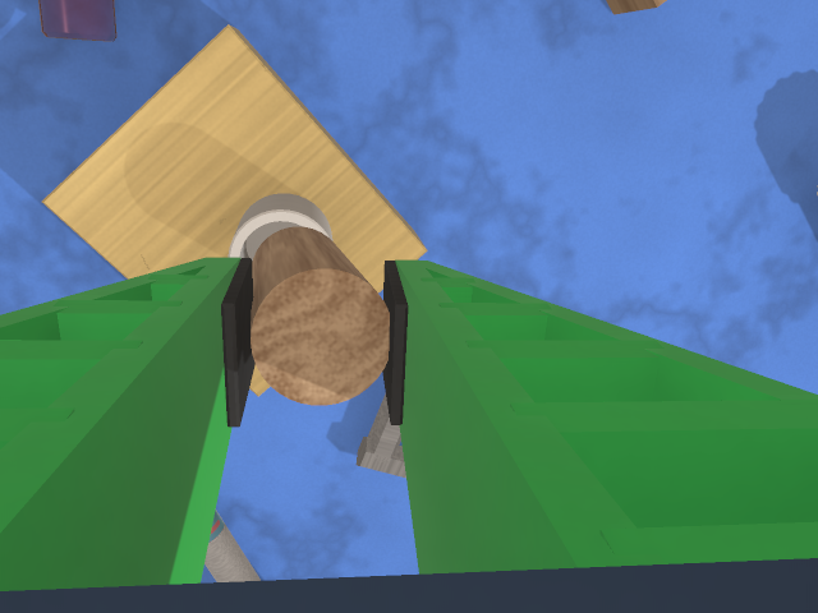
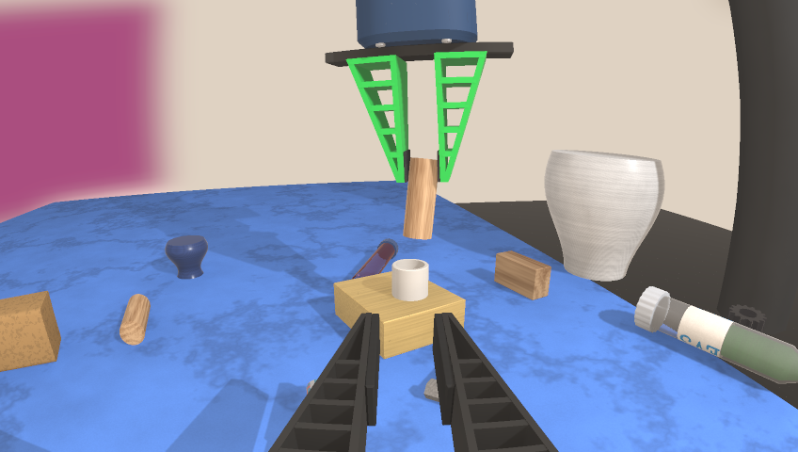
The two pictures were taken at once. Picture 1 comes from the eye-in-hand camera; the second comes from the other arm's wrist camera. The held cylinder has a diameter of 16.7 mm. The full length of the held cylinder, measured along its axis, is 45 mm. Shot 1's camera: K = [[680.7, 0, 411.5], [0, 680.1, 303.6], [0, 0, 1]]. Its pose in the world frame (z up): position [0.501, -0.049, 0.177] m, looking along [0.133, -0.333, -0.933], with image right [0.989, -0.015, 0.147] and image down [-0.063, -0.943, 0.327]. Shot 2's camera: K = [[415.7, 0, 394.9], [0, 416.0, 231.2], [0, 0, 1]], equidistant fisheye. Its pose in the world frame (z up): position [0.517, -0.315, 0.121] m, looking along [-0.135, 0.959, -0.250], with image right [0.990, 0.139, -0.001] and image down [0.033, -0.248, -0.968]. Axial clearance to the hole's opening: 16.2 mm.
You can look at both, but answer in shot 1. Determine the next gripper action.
Swing the held cylinder's tail end 3.7° left and 6.9° away from the camera, pivoting on its leading end. Move the held cylinder 3.2 mm left and 2.9 mm away from the camera. Then push it straight in.
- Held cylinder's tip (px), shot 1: (298, 272)
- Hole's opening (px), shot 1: (282, 262)
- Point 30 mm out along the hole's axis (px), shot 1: (276, 312)
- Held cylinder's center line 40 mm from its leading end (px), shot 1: (319, 328)
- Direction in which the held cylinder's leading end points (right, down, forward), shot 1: [-0.22, -0.22, 0.95]
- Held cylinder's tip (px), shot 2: (417, 236)
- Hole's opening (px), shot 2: (410, 264)
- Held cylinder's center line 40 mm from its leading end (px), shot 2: (424, 167)
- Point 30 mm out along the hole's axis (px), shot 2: (410, 213)
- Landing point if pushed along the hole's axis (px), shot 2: (416, 263)
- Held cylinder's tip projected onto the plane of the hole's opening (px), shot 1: (299, 250)
